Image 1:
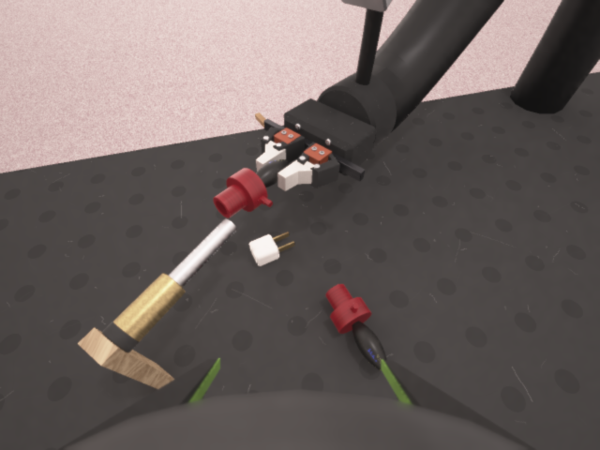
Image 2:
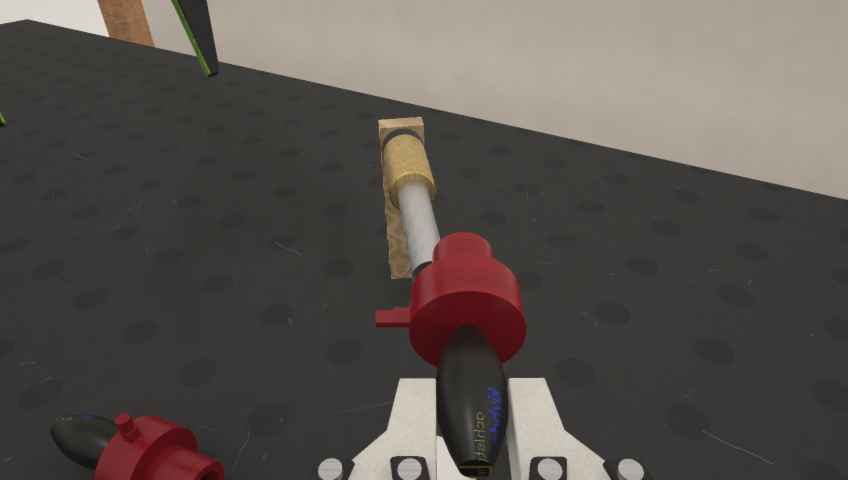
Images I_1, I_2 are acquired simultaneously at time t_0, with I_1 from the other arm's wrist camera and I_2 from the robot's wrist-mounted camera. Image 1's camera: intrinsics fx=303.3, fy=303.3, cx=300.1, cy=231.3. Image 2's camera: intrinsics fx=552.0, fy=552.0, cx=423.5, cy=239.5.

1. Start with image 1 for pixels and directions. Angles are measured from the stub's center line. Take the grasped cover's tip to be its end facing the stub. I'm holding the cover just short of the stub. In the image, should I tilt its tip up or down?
Down

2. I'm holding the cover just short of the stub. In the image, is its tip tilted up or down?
Up

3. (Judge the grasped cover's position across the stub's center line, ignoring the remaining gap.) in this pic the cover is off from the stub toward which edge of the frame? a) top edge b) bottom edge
a

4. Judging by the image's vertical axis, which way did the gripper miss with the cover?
Up

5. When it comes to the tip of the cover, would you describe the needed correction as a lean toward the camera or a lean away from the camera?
Toward
